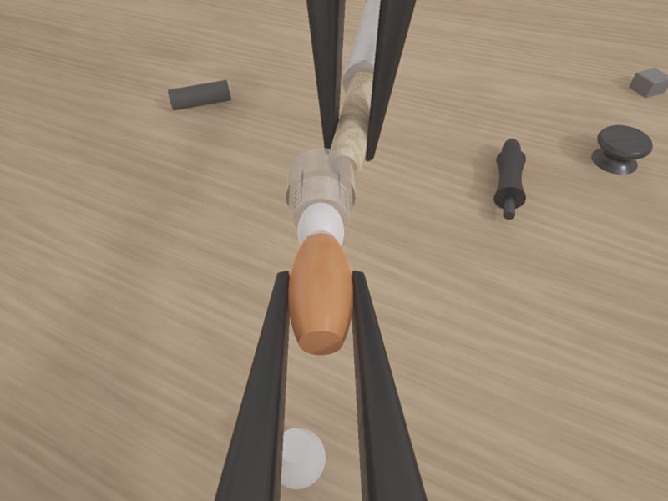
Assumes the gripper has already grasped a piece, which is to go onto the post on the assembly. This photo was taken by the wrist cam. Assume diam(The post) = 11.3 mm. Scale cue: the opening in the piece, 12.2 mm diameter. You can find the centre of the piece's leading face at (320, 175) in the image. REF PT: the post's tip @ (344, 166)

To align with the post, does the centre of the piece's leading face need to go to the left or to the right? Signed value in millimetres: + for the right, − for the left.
6
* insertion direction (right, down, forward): [0.17, -0.73, 0.66]
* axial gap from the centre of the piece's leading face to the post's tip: 4 mm
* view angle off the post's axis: 38°

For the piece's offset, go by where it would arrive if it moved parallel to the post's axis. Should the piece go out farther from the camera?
No

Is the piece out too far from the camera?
Yes
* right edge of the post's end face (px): (356, 169)

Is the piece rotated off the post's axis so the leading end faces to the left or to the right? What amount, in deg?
10° left

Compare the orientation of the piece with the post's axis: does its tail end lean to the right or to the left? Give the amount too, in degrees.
10° right
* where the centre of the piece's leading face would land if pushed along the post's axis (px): (323, 167)
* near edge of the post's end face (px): (347, 156)
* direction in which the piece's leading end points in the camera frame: [-0.02, -0.72, 0.69]
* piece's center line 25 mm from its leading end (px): (320, 230)
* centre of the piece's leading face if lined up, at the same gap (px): (342, 174)

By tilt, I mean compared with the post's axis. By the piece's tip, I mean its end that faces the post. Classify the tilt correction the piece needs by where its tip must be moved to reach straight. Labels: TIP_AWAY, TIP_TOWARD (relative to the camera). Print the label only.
TIP_TOWARD
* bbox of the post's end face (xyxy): [331, 155, 356, 176]
